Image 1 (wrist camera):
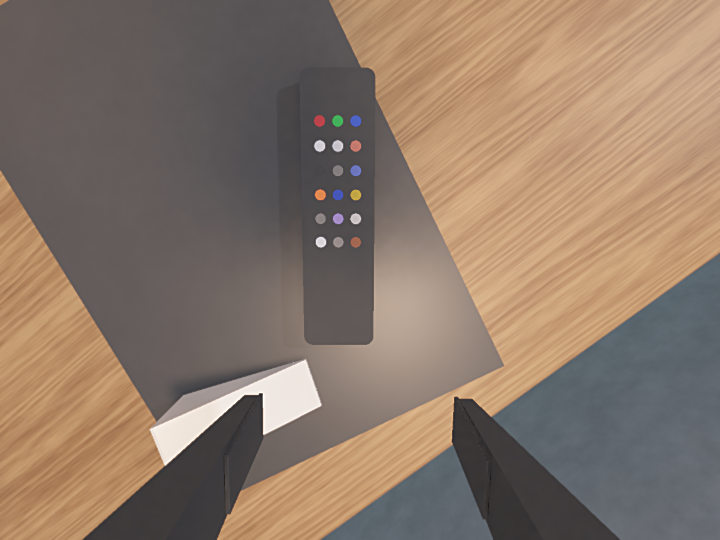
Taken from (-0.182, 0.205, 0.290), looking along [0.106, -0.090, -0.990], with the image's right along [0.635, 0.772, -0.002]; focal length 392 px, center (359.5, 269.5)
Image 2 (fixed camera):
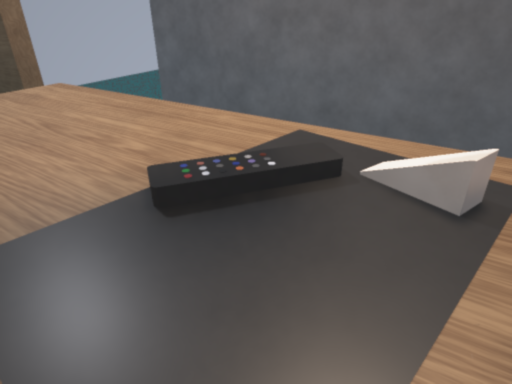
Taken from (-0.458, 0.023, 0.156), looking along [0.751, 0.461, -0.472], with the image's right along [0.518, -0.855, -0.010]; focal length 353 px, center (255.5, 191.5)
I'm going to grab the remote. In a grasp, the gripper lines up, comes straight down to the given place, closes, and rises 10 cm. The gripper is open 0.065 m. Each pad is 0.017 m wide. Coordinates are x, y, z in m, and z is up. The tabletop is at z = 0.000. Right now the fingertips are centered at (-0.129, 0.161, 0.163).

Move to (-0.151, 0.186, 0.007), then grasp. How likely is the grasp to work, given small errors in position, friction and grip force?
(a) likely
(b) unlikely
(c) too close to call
b
